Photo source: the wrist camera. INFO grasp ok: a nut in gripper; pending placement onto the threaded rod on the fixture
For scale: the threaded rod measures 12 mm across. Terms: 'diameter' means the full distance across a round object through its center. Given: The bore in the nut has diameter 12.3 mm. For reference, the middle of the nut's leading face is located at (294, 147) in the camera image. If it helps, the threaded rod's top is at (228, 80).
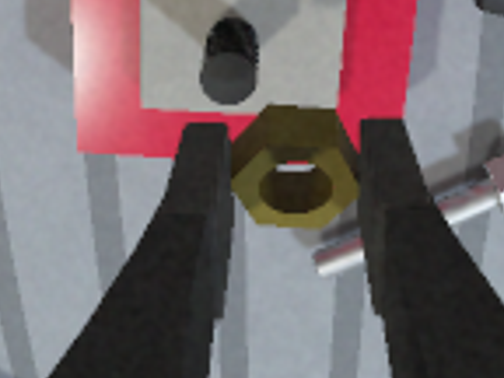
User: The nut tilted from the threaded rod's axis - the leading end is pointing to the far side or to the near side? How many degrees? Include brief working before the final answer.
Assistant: Leading end at (294, 147)
10 mm back along its center line: (296, 188)
If it were straight, that would be at (296, 175)
The difference has a component of 13.9 px to the far side
At about 5.27 px/mm, that's 13.9 / 5.27 = 2.6 mm
Its rear end leans asin(2.6 / 10) = 15° that way, so its leading end points to the near side
Answer: Near side, 15 degrees
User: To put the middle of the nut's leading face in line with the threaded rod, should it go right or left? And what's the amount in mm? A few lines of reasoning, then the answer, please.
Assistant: Leading end at (294, 147), threaded rod at (228, 80)
Gap along the axis ≈ 24.1 mm
Pushed straight on, it lands at (290, 91)
Its miss has a component of 62.6 px right
Scale that way ≈ 4.98 px/mm
Offset = 62.6 / 4.98 = 12.6 mm
Answer: Left, 12.6 mm
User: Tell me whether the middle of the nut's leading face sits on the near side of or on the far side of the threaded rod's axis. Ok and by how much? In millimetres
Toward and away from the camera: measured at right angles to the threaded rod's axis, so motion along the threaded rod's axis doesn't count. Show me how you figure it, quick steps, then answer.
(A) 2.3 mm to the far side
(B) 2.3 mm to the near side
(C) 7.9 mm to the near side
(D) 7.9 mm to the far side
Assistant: Leading end at (294, 147), threaded rod at (228, 80)
Gap along the axis ≈ 24.1 mm
Pushed straight on, it lands at (290, 91)
Its miss has a component of 10.7 px to the far side
Scale that way ≈ 4.57 px/mm
Offset = 10.7 / 4.57 = 2.3 mm
Answer: A
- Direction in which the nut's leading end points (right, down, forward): [0.00, -0.54, 0.84]
